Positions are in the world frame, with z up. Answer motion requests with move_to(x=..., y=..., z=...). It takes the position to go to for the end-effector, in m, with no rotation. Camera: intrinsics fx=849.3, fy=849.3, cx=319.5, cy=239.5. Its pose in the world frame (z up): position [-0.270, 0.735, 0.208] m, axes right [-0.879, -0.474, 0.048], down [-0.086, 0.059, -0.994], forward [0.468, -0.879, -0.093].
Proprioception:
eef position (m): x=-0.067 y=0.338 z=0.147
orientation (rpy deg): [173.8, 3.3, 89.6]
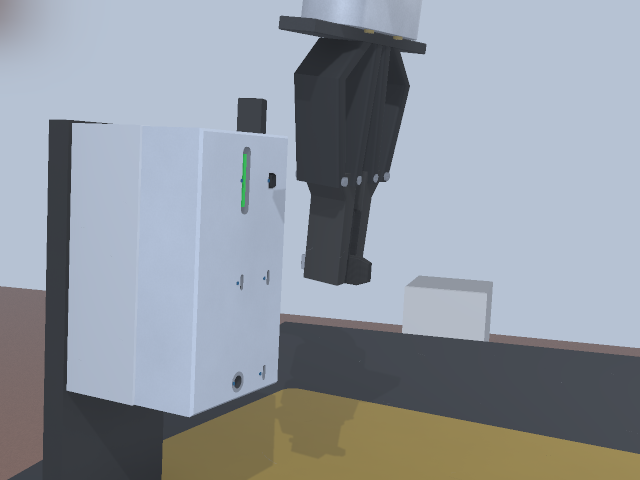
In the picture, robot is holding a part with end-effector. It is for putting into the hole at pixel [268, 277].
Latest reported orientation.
[173.8, 3.3, 89.6]
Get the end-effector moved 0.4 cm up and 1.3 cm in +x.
move_to(x=-0.054, y=0.338, z=0.151)
